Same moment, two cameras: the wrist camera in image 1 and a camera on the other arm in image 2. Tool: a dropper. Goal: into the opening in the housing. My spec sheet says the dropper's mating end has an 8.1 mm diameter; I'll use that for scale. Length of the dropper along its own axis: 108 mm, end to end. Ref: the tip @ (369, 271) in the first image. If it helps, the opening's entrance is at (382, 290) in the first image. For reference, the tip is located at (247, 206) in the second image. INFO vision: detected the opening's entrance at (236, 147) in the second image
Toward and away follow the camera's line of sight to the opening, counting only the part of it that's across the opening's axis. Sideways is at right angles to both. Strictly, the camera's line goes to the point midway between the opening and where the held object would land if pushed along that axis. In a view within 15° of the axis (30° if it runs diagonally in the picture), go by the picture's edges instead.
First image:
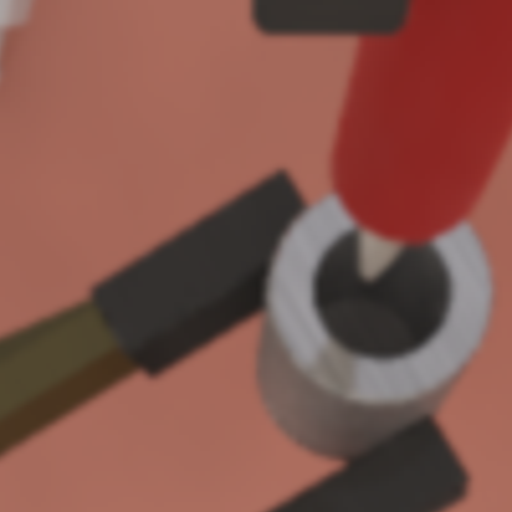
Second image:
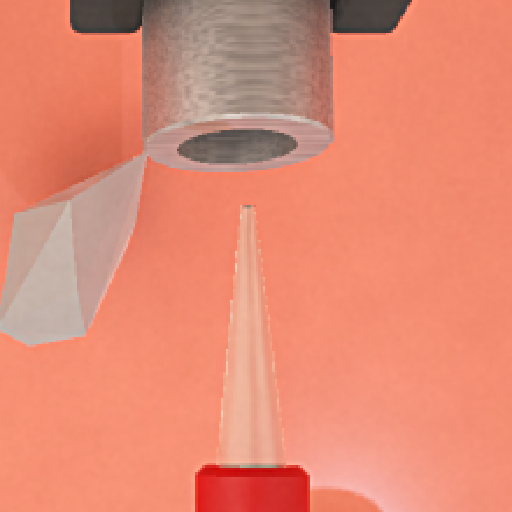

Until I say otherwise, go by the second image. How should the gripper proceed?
It's lined up and straight, so guide it straight in.
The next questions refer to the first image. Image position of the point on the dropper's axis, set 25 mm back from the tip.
(398, 191)
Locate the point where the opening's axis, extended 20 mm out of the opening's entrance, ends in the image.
(404, 233)
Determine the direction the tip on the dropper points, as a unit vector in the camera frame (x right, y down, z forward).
[0.00, 0.06, 1.00]
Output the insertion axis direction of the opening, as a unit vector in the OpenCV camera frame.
[0.01, 0.06, 1.00]
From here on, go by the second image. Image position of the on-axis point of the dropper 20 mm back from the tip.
(250, 373)
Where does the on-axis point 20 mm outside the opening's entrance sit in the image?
(239, 310)
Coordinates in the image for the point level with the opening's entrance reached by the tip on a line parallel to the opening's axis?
(246, 143)
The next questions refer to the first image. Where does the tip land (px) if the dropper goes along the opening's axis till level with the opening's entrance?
(362, 292)
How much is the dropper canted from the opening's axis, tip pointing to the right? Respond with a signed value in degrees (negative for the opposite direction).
0
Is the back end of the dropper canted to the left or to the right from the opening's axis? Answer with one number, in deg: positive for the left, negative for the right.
0
